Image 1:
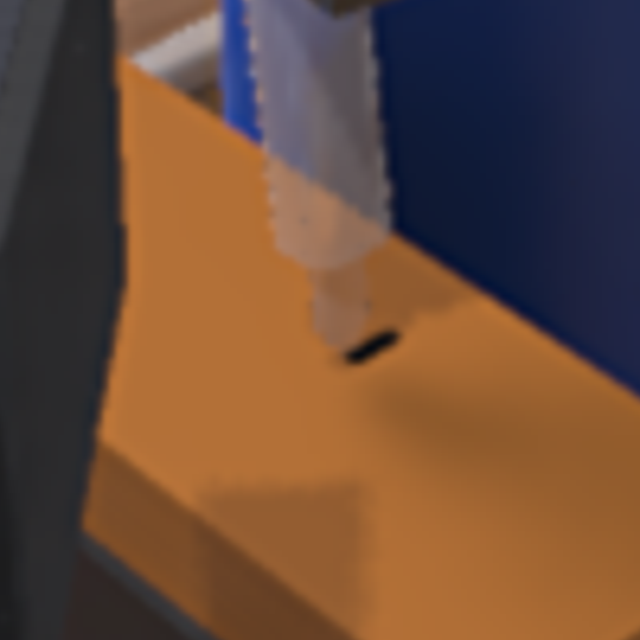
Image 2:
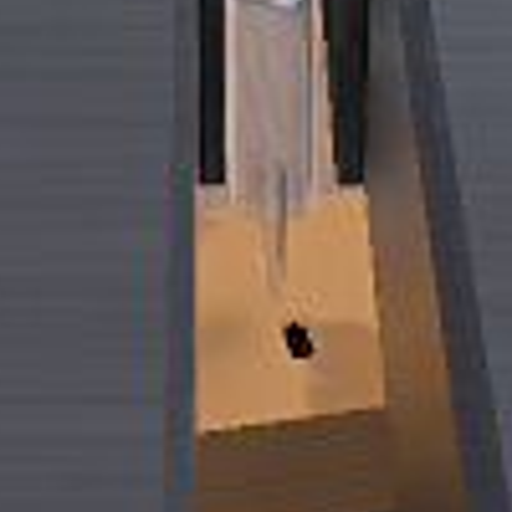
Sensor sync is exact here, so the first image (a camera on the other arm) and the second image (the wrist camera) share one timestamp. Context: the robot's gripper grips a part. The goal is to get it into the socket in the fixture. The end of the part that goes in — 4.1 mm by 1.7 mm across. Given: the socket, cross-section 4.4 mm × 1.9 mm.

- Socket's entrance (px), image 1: (373, 346)
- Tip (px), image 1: (345, 347)
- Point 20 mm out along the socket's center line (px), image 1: (345, 97)
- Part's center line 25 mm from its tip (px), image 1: (308, 27)
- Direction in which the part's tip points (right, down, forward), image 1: [0.07, 0.82, 0.57]
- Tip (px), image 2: (272, 293)
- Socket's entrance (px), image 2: (298, 341)
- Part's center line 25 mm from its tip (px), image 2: (270, 16)
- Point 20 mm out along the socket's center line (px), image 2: (297, 122)
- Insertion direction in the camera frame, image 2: [0.02, 0.91, 0.42]
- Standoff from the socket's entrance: 2 mm
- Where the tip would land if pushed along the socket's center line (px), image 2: (272, 318)
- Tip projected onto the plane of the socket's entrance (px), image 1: (349, 377)

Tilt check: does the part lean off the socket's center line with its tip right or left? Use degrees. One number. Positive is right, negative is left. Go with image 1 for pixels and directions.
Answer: 0.0

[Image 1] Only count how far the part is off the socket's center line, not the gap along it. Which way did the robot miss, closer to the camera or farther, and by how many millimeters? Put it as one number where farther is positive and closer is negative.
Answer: -3 mm

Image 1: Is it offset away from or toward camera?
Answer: Toward
